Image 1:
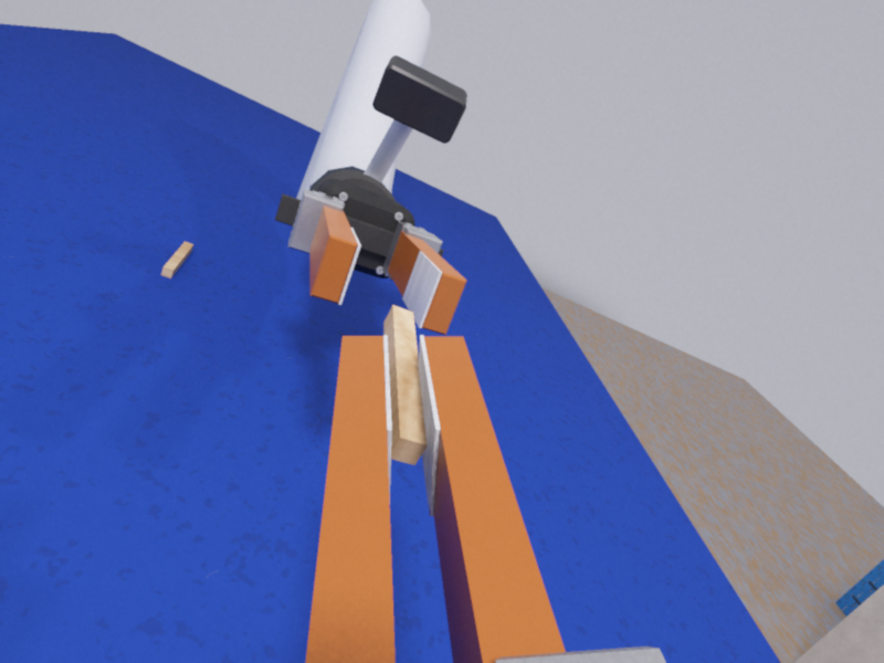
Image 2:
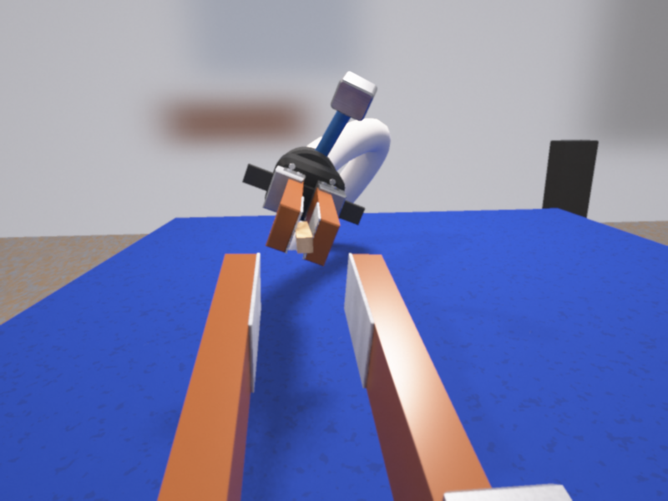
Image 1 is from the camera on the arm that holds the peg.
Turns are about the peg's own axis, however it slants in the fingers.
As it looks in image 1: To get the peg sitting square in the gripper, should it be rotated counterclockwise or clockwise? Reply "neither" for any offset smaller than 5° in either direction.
Counterclockwise
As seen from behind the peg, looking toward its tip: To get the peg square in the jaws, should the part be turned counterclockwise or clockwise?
Counterclockwise
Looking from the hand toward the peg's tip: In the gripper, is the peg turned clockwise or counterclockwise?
Clockwise
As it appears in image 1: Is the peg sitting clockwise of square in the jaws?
Yes
